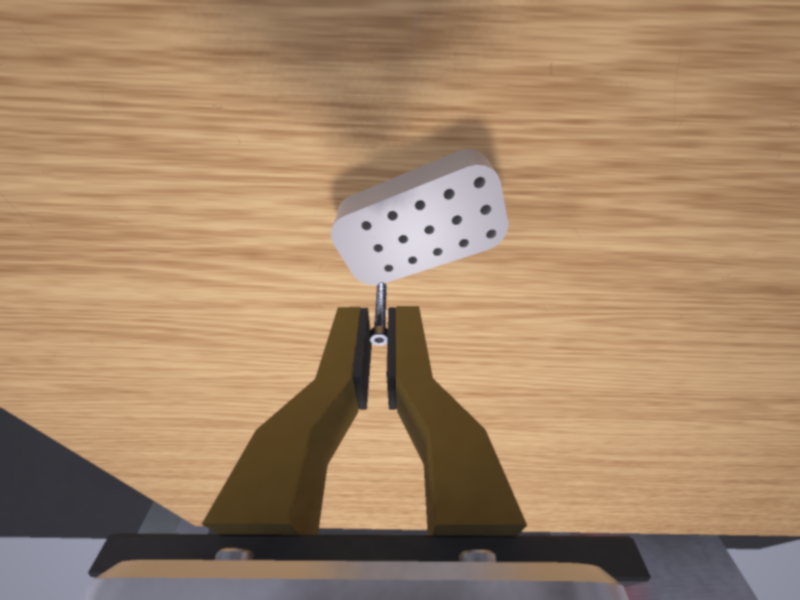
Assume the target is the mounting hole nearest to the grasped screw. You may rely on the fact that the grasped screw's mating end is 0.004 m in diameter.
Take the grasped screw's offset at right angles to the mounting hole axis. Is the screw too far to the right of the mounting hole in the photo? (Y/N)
Y
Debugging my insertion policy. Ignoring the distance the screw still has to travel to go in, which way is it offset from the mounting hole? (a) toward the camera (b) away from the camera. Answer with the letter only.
a
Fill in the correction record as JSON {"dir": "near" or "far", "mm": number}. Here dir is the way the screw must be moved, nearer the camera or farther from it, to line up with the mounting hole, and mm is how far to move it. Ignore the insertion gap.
{"dir": "far", "mm": 3}
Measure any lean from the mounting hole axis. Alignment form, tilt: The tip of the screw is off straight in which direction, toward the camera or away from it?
The tip is off straight by 2.3° toward the camera.
